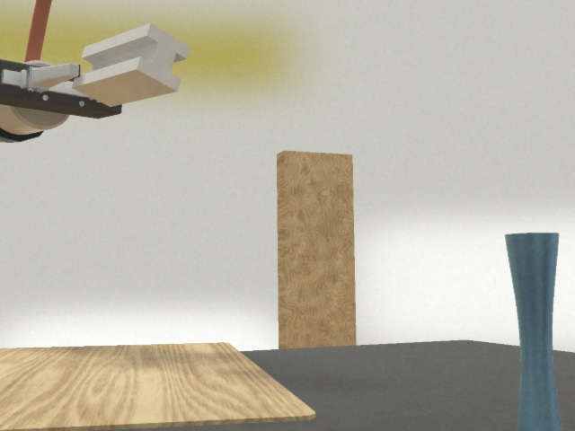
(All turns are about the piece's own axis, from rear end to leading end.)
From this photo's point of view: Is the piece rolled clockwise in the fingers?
yes

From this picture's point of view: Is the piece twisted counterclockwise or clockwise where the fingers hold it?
clockwise

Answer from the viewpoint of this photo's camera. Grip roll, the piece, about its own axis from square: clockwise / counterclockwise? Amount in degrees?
15° clockwise

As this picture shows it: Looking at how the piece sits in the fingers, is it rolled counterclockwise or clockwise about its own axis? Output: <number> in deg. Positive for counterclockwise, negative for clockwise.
-15
